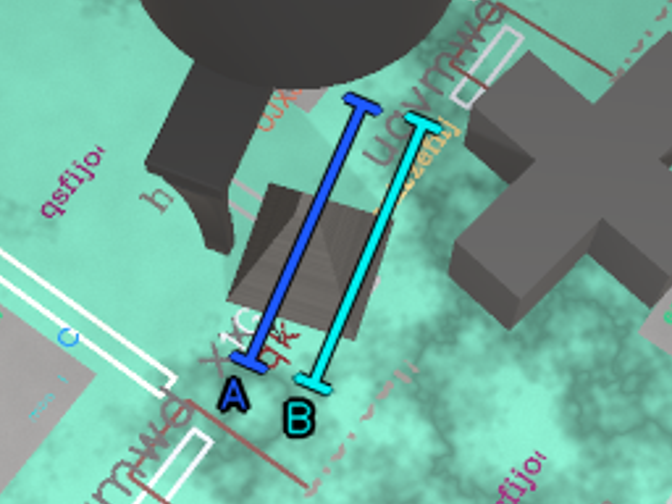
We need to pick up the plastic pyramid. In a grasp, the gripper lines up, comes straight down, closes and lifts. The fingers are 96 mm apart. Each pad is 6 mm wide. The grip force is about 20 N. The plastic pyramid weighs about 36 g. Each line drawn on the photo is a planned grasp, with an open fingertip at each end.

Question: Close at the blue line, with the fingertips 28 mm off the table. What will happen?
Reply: It's held firmly, and lifts cleanly.
